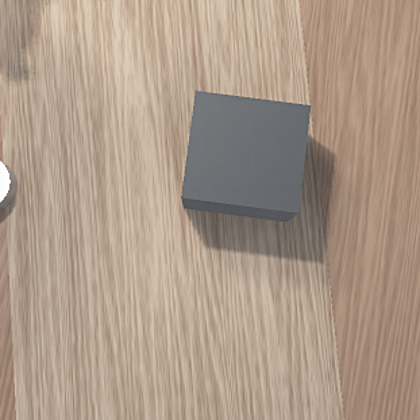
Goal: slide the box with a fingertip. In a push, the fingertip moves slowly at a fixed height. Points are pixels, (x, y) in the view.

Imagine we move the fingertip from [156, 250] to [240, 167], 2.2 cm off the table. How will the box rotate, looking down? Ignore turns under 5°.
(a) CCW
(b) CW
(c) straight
b
